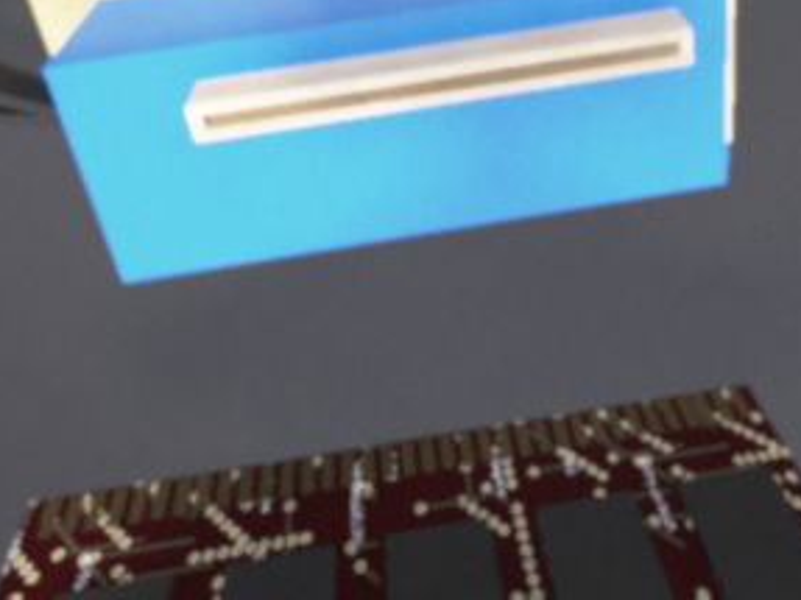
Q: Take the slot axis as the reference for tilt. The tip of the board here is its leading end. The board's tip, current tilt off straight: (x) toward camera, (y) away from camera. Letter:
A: y
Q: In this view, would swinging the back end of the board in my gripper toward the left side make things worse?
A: No
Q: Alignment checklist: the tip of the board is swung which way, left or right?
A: left
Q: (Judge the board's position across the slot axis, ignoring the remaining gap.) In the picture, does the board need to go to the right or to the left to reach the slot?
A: It needs to go to the right.
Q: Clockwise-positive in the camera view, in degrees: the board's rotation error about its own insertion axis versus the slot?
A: 6°
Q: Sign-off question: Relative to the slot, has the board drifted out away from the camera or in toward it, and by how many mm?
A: Out away from the camera, 12.8 mm
